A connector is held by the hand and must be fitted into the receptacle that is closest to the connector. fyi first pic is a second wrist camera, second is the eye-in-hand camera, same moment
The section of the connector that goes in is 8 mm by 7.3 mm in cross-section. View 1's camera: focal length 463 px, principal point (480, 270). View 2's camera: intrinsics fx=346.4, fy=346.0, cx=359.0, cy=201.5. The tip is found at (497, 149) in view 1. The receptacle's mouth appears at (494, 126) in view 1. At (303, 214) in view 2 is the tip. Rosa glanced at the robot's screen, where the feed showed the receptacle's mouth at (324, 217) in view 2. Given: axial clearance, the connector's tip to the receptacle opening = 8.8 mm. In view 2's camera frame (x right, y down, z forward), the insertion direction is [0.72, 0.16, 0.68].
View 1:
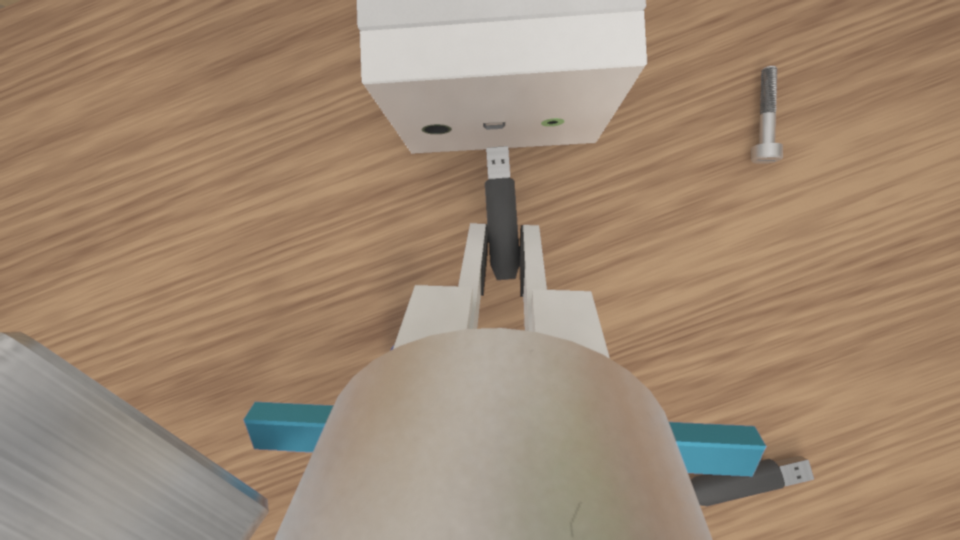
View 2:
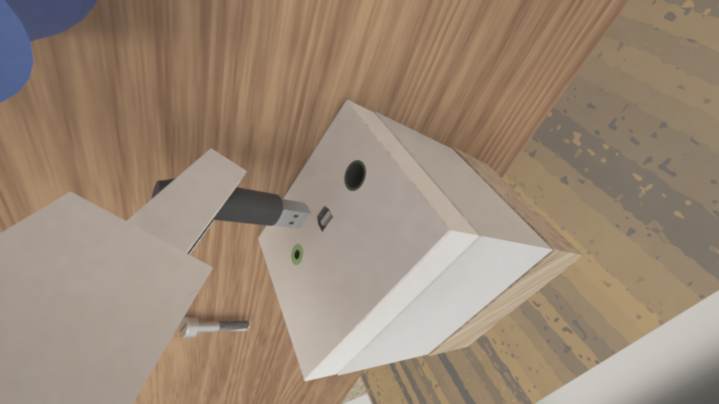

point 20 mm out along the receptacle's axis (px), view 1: (496, 178)
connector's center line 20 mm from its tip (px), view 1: (500, 201)
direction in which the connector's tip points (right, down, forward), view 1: [-0.07, -1.00, 0.04]
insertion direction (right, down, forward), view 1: [-0.04, -1.00, 0.04]
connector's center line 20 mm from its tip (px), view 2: (253, 207)
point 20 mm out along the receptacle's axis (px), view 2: (279, 210)
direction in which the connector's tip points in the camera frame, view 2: [0.73, 0.14, 0.67]
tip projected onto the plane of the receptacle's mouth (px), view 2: (322, 217)
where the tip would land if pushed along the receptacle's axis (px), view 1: (496, 126)
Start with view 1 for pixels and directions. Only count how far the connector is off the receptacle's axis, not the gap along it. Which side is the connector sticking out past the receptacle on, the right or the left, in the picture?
right
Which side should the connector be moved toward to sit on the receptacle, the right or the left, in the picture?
left
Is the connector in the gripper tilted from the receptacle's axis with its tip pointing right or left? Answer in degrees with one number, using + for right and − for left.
-1
